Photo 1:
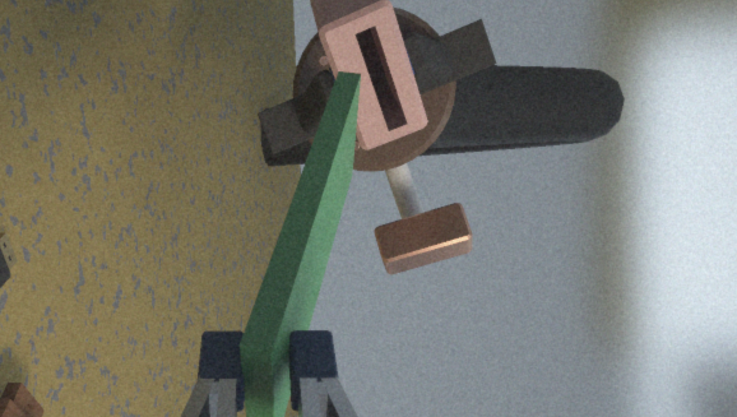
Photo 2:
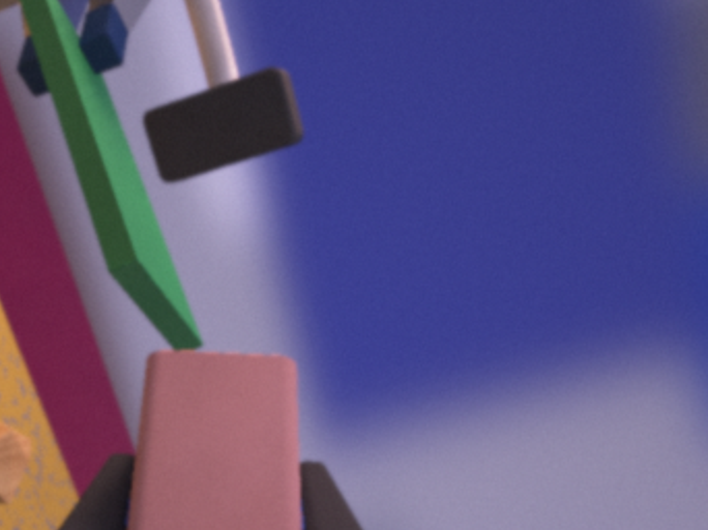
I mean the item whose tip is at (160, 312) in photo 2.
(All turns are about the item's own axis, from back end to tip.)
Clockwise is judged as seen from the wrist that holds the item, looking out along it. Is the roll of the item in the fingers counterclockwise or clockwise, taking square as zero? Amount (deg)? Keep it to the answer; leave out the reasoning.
counterclockwise, 2°
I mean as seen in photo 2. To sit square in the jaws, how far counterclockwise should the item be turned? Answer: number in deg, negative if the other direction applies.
2
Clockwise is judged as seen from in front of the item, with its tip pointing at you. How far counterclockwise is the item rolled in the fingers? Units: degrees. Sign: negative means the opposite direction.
-2
